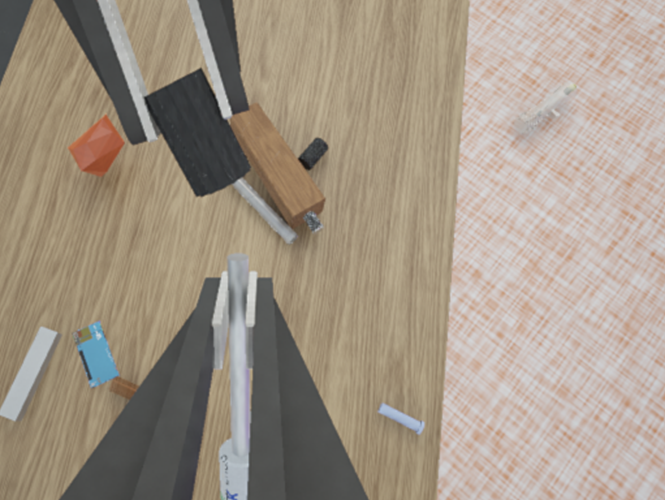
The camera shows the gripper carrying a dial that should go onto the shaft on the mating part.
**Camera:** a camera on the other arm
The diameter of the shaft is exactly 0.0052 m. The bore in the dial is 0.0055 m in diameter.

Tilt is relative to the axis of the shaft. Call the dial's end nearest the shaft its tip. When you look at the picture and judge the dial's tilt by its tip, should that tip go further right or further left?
The tip should go further left.
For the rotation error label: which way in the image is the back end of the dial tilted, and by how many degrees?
Left, 26°
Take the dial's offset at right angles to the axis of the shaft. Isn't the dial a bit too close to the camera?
Yes
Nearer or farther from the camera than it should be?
nearer
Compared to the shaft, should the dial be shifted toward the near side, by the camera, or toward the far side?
Toward the far side, 1.9 mm.
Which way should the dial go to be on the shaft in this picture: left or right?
right
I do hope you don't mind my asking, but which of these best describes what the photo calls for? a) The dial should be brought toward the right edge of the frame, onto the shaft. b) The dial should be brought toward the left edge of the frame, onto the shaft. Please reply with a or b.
a
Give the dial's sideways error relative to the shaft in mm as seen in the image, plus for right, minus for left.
-3.0 mm
